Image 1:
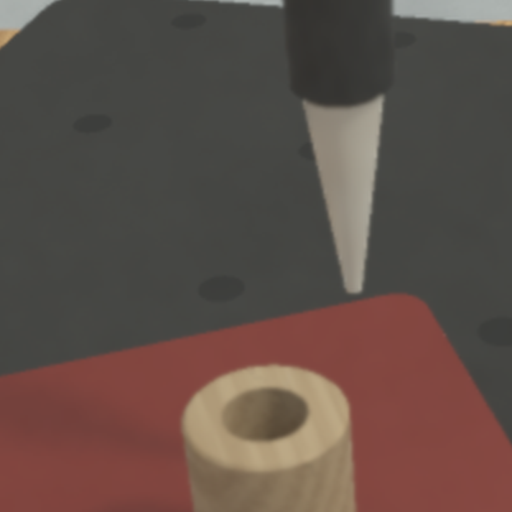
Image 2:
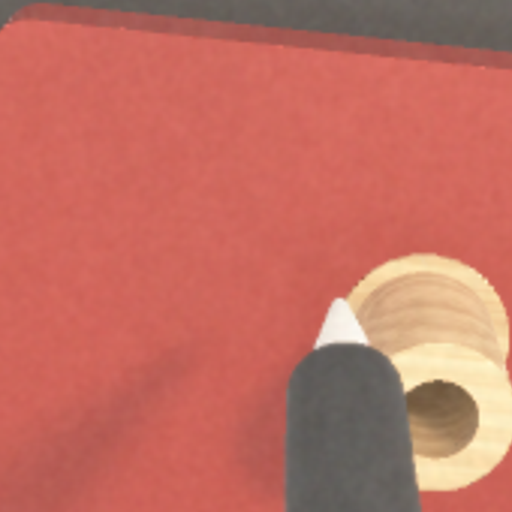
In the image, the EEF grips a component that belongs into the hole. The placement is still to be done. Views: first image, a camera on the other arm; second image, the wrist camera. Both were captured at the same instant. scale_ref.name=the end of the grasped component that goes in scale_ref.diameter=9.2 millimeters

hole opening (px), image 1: (265, 414)
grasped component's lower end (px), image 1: (353, 288)
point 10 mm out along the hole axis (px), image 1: (257, 343)
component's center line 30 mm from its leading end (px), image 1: (340, 58)
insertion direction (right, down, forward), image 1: [0.09, 0.79, 0.61]
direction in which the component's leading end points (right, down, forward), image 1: [0.09, 0.79, 0.61]
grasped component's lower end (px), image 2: (339, 306)
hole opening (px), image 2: (437, 419)
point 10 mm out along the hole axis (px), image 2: (443, 453)
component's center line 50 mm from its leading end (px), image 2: (351, 492)
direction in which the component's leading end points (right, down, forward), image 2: [-0.03, -0.34, 0.94]
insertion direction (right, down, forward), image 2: [-0.03, -0.34, 0.94]
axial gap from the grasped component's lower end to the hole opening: 5.2 mm
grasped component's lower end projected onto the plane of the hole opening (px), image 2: (338, 291)
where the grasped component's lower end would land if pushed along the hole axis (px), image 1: (355, 324)

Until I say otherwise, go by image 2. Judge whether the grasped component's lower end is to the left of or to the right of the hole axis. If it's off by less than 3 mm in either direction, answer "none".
left

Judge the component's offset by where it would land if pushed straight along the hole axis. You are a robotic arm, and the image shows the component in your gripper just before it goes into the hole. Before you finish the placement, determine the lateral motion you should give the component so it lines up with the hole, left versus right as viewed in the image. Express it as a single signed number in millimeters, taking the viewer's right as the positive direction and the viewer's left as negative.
+9.5 mm

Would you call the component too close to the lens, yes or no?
Yes

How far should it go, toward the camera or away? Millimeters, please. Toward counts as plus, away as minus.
-17.5 mm
